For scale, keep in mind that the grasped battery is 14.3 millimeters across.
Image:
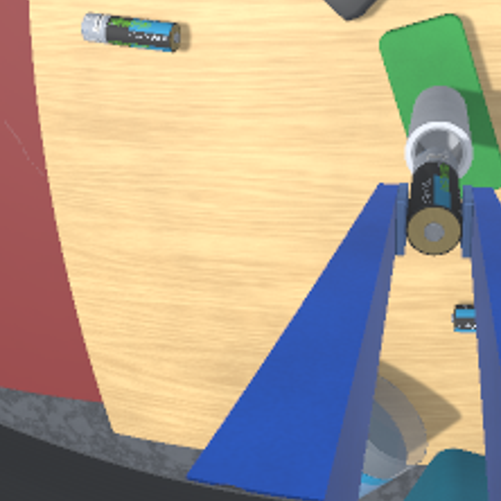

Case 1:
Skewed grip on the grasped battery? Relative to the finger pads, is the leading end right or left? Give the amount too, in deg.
0°
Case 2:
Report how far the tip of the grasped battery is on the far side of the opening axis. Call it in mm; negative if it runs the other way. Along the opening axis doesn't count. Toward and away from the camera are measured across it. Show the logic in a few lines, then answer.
Leading end at (435, 167), opening at (438, 153)
Gap along the axis ≈ 15.7 mm
Pushed straight in, it lands at (436, 153)
Its miss has a component of 0.3 px toward the camera
Scale that way ≈ 2.73 px/mm
Offset = 0.3 / 2.73 = 0.1 mm
So: -0.1
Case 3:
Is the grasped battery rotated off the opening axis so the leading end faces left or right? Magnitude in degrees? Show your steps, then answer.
Leading end at (435, 167)
50 mm back along its center line: (434, 231)
If it were straight, that would be at (433, 230)
The difference has a component of 0.7 px right
At about 4.08 px/mm, that's 0.7 / 4.08 = 0.2 mm
Its tail end leans asin(0.2 / 50) = 0° that way
So: 0°
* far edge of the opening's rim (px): (438, 176)
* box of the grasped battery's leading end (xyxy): [413, 146, 457, 188]
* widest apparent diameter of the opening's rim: 48 px
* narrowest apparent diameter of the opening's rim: 45 px
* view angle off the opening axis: 17°
